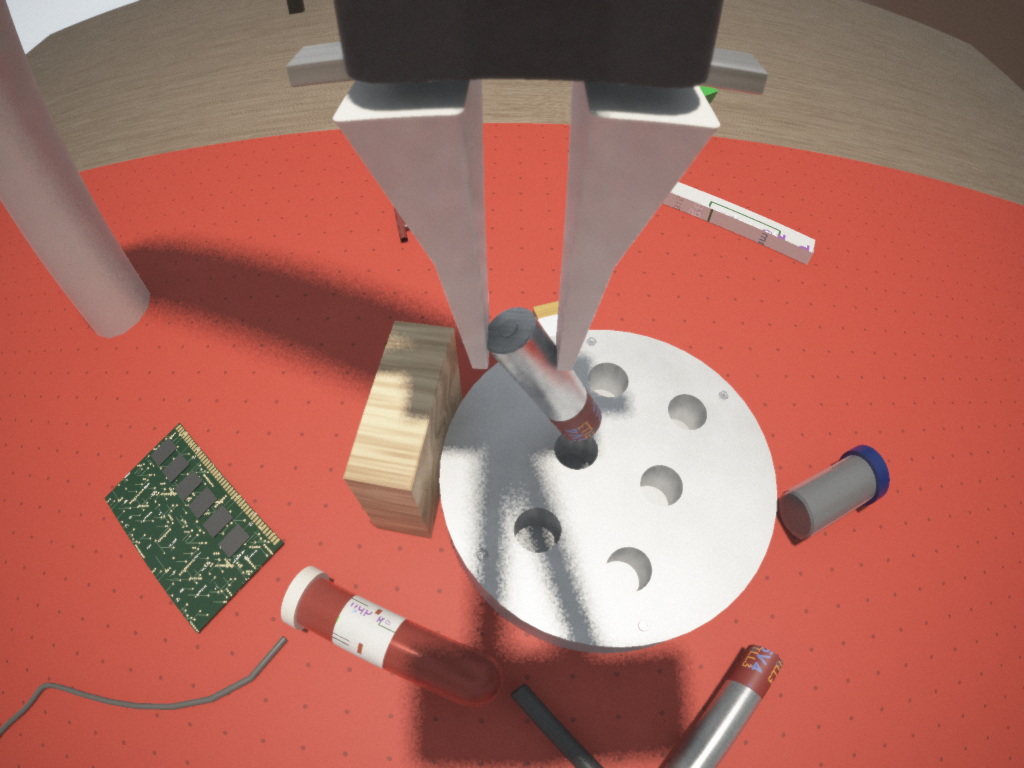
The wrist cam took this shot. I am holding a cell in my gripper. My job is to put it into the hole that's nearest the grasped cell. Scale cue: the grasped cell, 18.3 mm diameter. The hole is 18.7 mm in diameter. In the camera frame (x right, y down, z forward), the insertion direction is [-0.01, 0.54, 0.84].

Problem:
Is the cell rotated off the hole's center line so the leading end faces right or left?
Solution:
Right
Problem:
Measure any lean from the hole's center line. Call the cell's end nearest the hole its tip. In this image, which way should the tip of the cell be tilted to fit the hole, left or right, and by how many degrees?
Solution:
Left, 26 degrees
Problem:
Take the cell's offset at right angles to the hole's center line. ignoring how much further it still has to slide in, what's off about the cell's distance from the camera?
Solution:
it's too far
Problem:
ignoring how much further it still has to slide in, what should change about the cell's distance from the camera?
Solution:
make it closer
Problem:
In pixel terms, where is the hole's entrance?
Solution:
(576, 449)
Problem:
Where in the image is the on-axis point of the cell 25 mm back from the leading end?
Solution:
(557, 391)
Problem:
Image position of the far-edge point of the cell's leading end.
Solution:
(584, 401)
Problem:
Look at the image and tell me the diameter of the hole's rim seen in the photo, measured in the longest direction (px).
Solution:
44 px
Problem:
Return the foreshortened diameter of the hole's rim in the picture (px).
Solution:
40 px
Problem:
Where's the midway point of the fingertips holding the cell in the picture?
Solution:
(522, 353)
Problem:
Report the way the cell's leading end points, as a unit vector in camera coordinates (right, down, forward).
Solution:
[0.44, 0.49, 0.75]
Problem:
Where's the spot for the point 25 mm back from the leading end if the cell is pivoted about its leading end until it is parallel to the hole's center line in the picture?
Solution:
(588, 388)
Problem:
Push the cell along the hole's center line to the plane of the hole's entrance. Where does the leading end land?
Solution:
(576, 435)
